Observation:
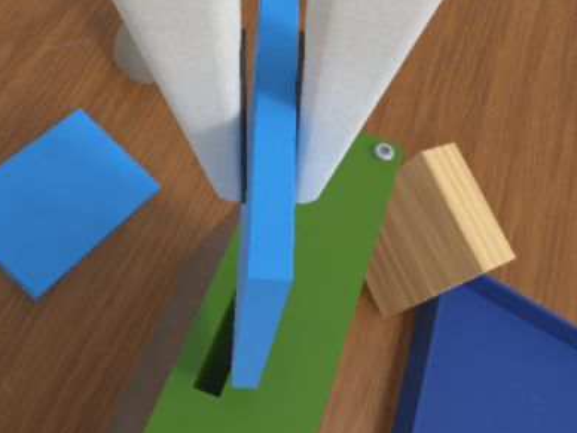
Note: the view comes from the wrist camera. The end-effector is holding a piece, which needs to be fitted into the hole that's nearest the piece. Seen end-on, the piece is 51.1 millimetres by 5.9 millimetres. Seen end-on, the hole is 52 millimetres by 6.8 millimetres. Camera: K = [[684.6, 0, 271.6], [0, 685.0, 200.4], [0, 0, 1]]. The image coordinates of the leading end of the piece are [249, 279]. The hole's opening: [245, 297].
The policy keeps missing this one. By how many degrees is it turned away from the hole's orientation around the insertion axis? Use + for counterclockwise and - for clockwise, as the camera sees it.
18°
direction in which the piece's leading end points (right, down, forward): [-0.08, 0.43, 0.90]
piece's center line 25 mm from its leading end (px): [255, 239]
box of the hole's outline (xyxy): [192, 212, 290, 398]
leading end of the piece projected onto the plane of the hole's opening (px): [245, 297]
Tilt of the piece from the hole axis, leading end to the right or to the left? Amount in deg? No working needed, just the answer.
1° right
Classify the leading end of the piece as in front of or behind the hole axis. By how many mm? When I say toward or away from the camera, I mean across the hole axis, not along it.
0.0 mm
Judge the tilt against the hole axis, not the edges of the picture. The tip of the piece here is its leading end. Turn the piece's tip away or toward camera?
toward
